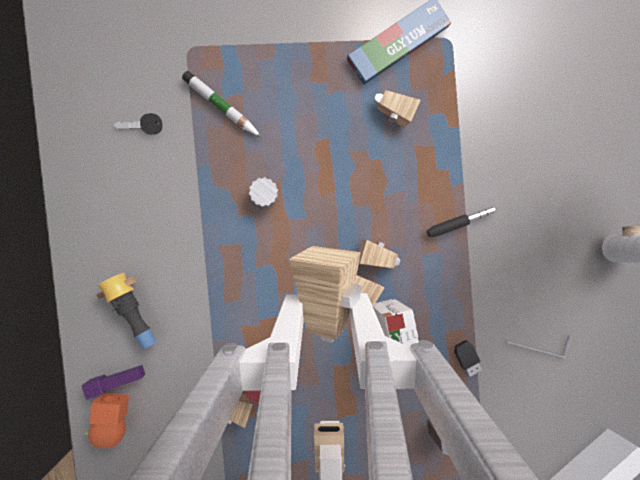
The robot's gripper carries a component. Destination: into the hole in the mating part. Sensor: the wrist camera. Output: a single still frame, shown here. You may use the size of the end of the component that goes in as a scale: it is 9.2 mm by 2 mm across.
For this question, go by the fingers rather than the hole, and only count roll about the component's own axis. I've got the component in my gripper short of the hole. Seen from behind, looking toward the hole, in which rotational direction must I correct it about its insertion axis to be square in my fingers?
Counter-clockwise

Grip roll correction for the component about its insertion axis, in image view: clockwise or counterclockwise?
counterclockwise

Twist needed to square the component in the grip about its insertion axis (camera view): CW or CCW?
CCW

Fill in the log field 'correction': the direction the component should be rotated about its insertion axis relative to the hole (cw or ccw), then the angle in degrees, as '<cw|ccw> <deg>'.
ccw 27

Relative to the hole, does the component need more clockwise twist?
No.

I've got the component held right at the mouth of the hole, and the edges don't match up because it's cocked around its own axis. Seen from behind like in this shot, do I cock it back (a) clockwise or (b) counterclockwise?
b

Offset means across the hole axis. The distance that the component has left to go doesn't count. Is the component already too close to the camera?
Yes
